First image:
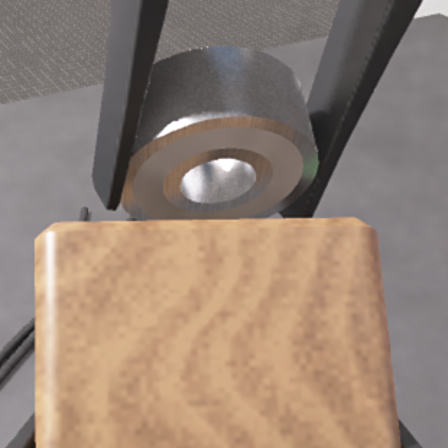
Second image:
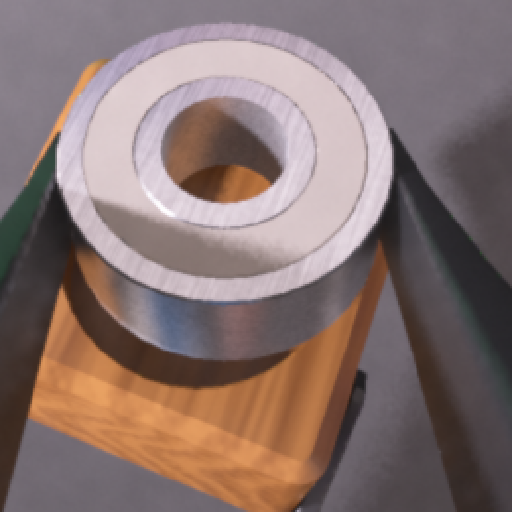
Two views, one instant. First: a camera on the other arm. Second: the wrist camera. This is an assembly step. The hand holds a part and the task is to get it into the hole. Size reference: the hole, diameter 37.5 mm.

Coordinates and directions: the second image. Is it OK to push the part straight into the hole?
No. Swing the part's back end 3° right and 8° closer to the camera, pivoting on its leading end. Shift the part 2.9 mm left and 1.8 mm farther from the camera. Then push it straight in.
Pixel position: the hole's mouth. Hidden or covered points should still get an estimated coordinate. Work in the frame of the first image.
[204, 268]
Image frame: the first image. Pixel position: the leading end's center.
[218, 182]
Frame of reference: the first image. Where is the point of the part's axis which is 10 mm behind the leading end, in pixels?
[209, 135]
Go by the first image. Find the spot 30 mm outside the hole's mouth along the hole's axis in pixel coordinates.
[195, 115]
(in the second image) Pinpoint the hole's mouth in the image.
[199, 244]
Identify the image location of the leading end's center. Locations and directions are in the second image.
[225, 213]
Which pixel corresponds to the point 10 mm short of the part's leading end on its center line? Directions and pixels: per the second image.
[224, 168]
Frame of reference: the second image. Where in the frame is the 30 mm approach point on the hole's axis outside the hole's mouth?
[203, 148]
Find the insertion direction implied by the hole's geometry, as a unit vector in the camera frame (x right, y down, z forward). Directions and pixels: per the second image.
[-0.01, 0.49, 0.87]
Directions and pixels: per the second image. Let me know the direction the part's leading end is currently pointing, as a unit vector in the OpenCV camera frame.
[0.03, 0.61, 0.79]
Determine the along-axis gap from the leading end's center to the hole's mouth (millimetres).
16.1
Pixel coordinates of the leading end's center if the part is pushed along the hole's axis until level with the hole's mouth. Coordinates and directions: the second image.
[220, 259]
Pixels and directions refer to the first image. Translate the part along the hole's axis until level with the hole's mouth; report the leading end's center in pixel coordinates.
[223, 266]
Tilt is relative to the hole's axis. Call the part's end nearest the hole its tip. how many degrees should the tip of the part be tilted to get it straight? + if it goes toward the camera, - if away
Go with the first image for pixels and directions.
-6°
